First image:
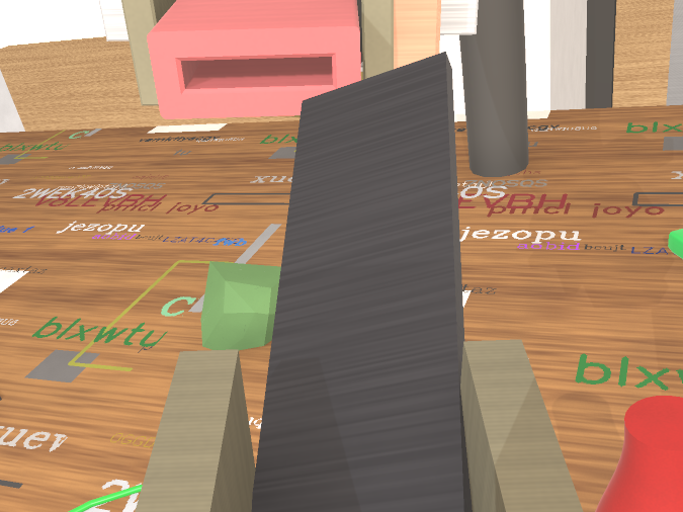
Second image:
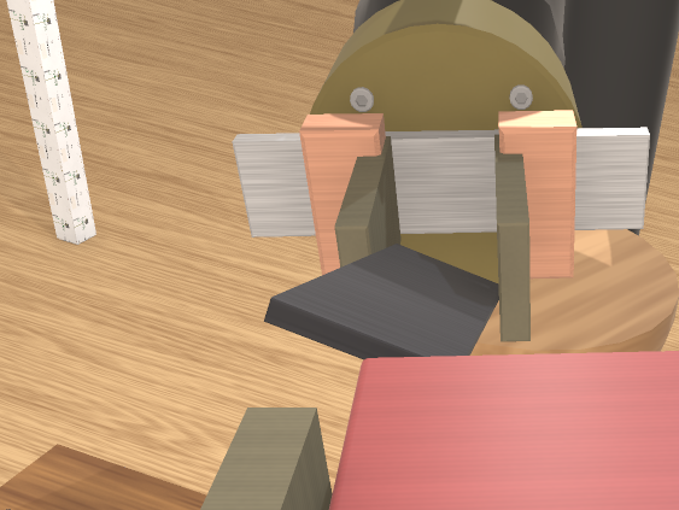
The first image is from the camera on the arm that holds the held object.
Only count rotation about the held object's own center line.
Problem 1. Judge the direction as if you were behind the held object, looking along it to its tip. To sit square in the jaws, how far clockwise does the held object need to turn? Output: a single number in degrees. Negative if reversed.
22

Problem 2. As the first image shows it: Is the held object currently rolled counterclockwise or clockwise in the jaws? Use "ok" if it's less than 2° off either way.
counterclockwise

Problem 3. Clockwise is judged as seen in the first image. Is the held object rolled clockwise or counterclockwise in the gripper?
counterclockwise

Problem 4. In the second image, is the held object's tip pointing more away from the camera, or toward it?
toward
